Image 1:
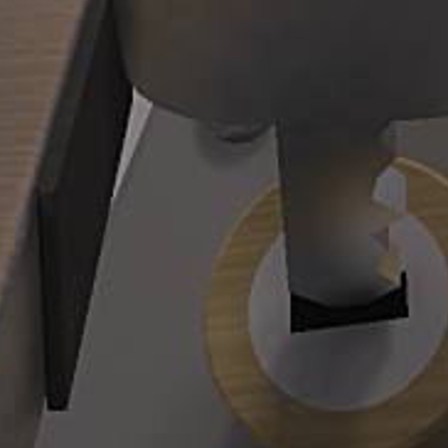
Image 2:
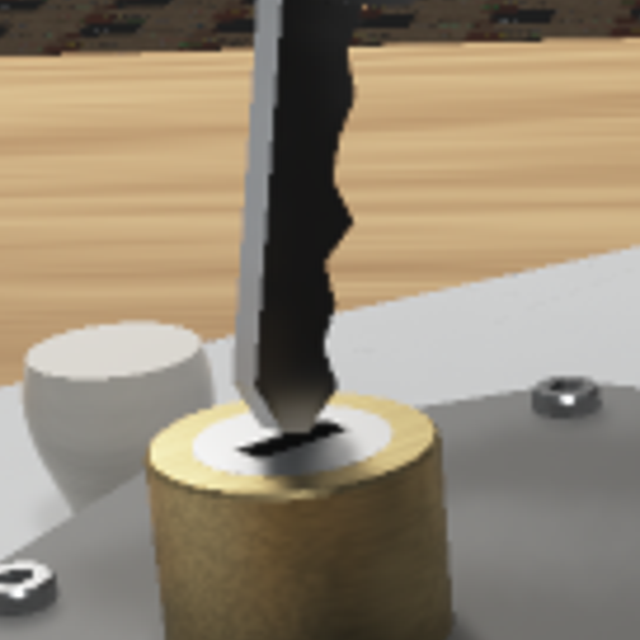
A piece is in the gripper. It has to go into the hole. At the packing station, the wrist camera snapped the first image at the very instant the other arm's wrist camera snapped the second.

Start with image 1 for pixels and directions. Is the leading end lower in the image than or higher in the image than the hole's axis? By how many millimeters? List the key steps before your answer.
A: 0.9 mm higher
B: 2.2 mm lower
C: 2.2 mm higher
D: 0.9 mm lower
Leading end at (347, 286), hole at (349, 302)
Gap along the axis ≈ 0.5 mm
Pushed straight in, it lands at (349, 288)
Its miss has a component of 13.6 px up in the image
Scale that way ≈ 15.98 px/mm
Offset = 13.6 / 15.98 = 0.9 mm
Final answer: A
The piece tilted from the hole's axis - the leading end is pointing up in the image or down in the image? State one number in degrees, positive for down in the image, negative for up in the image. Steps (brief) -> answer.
Leading end at (347, 286)
30 mm back along its center line: (342, 72)
If it were straight, that would be at (195, 129)
The difference has a component of 54.8 px up in the image
At about 18.49 px/mm, that's 54.8 / 18.49 = 3.0 mm
Its back end leans asin(3.0 / 30) = 6° that way, so its leading end points down in the image
Final answer: 6
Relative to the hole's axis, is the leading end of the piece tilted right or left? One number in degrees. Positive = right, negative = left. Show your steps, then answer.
Leading end at (347, 286)
30 mm back along its center line: (342, 72)
If it were straight, that would be at (195, 129)
The difference has a component of 137.6 px right
At about 18.44 px/mm, that's 137.6 / 18.44 = 7.5 mm
Its back end leans asin(7.5 / 30) = 14° that way, so its leading end points left
Final answer: -14
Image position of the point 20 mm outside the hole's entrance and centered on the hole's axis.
(255, 207)
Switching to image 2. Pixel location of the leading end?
(284, 429)
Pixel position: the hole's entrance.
(292, 440)
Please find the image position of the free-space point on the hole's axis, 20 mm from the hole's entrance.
(264, 141)
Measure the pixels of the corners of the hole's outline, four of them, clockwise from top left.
(232, 450), (324, 419), (351, 429), (258, 461)
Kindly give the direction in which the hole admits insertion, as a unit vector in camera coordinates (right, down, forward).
[0.05, 0.91, 0.42]
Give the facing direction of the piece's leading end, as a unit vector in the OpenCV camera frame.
[-0.09, 0.98, 0.20]
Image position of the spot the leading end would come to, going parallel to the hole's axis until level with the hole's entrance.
(285, 436)
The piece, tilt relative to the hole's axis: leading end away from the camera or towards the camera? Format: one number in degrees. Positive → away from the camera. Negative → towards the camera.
-12
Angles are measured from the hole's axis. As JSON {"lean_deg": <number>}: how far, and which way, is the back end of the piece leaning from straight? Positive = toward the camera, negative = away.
{"lean_deg": -12}
